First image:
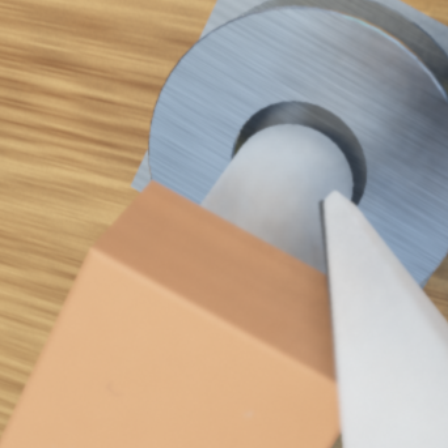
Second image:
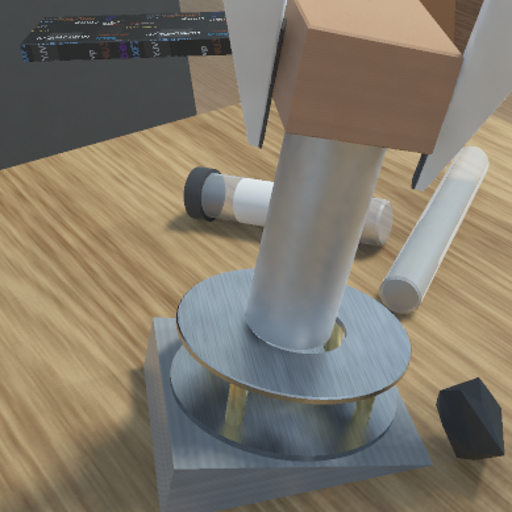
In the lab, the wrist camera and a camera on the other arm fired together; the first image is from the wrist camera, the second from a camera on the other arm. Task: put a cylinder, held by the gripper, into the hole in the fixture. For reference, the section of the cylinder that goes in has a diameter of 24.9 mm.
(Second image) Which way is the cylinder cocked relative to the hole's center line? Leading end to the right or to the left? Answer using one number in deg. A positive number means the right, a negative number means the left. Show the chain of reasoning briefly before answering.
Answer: Leading end at (288, 321)
50 mm back along its center line: (330, 160)
If it were straight, that would be at (320, 152)
The difference has a component of 11.3 px to the right
At about 4.05 px/mm, that's 11.3 / 4.05 = 2.8 mm
Its rear end leans asin(2.8 / 50) = 3° that way, so its leading end points to the left
Answer: -3
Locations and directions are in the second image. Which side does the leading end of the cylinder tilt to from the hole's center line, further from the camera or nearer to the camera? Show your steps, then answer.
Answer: Leading end at (288, 321)
50 mm back along its center line: (330, 160)
If it were straight, that would be at (320, 152)
The difference has a component of 5.1 px nearer to the camera
At about 1.44 px/mm, that's 5.1 / 1.44 = 3.5 mm
Its rear end leans asin(3.5 / 50) = 4° that way, so its leading end points further from the camera
Answer: Further
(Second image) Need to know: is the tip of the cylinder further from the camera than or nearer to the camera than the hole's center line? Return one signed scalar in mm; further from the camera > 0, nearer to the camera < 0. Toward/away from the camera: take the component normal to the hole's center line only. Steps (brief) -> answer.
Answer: The second image: leading end at (288, 321), hole at (297, 325)
The first image: leading end at (291, 182), hole at (297, 168)
Let g be the gap along the axis, d the offset away from the second image's camera, and s the offset to the right in the second image
s ≈ -2.6 mm
In the second image it looks 0.5 mm out along the axis: 0.86 g + 0.52 d = 0.5
In the first image it looks 0.8 mm across the axis (right is positive): -0.99 d + 0.13 s = 0.8
Solving: g = 1.3 mm, d = -1.1 mm
Answer: -1.1
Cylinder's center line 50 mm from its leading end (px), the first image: (234, 295)
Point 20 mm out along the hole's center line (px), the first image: (269, 203)
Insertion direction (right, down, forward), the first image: [0.30, -0.29, 0.91]
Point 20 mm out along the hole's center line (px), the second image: (309, 262)
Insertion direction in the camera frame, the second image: [-0.22, 0.80, 0.56]
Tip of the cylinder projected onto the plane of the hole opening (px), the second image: (288, 325)
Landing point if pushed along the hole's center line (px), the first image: (293, 180)
